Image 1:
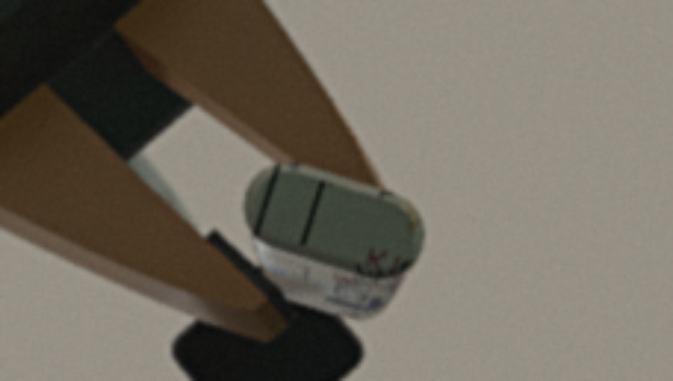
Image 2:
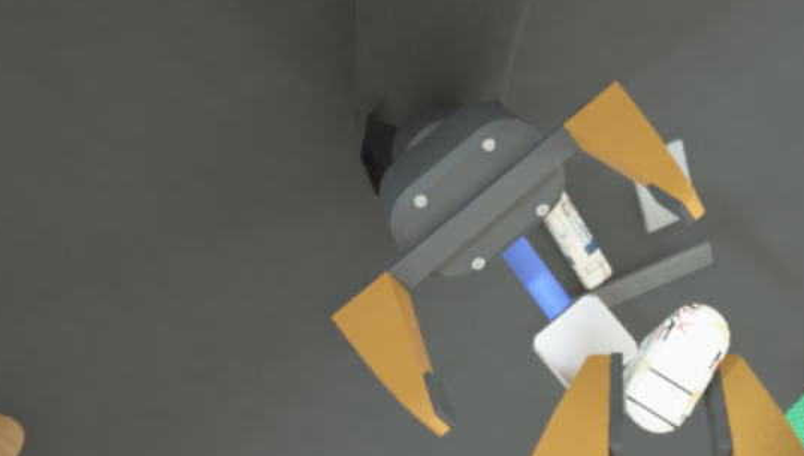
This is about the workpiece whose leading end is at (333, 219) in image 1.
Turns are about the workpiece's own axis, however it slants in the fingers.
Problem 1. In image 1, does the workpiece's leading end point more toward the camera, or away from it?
Toward
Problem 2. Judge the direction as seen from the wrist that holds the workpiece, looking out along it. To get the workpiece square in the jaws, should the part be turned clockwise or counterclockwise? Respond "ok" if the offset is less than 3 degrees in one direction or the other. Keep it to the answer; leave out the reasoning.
Counterclockwise
